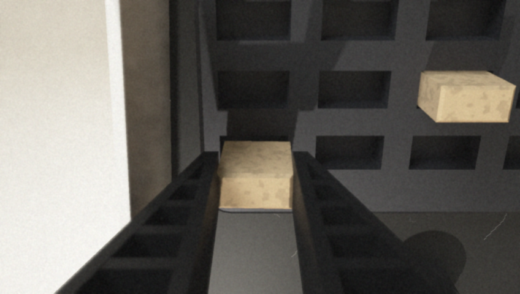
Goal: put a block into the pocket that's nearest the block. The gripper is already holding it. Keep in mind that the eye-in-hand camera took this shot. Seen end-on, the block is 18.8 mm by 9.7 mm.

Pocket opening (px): [253, 152]
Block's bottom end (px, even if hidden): [257, 155]
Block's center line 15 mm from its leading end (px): [255, 177]
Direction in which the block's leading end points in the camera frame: [0.03, -0.37, 0.93]
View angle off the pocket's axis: 23°
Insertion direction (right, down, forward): [0.00, -0.37, 0.93]
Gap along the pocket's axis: 2.3 mm
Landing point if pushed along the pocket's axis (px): [257, 152]
